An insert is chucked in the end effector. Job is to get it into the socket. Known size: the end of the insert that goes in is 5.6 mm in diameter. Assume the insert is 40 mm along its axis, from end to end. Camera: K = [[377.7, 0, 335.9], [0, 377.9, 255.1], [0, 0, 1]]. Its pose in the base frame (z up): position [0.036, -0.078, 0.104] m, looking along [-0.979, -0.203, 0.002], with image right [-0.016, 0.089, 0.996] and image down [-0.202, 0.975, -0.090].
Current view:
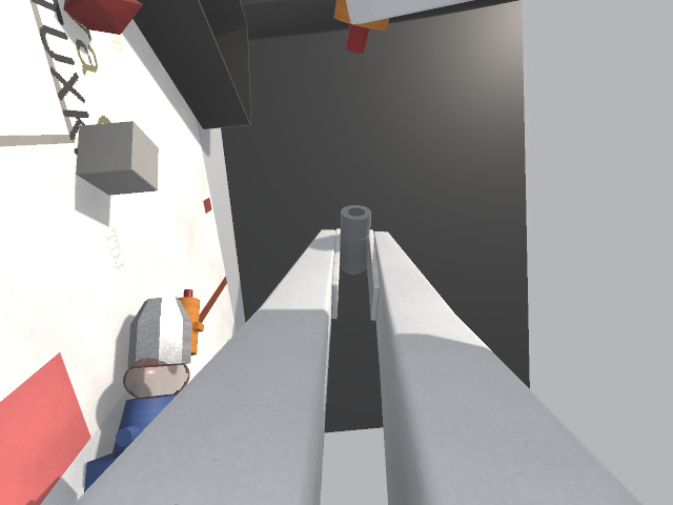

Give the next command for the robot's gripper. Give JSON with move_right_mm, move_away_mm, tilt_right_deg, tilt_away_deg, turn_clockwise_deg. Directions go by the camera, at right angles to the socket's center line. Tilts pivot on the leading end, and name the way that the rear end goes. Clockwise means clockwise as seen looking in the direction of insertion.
{"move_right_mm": 2.7, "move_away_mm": -1.5, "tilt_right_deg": -10, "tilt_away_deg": 2, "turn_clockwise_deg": 0}
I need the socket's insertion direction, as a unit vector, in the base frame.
[-0.72, 0.69, -0.09]
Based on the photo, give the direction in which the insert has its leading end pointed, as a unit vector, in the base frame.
[-0.74, 0.62, -0.26]
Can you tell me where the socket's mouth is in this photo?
(356, 212)
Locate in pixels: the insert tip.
(354, 50)
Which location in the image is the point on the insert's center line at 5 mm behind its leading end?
(358, 30)
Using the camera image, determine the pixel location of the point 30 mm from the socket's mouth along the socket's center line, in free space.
(360, 125)
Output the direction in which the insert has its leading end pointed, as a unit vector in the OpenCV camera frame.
[-0.19, 0.78, 0.60]
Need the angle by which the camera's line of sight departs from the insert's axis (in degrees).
81.5
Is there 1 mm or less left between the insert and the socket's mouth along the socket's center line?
no
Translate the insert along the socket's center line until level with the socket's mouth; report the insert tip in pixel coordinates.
(348, 209)
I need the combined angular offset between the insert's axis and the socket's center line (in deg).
10.3
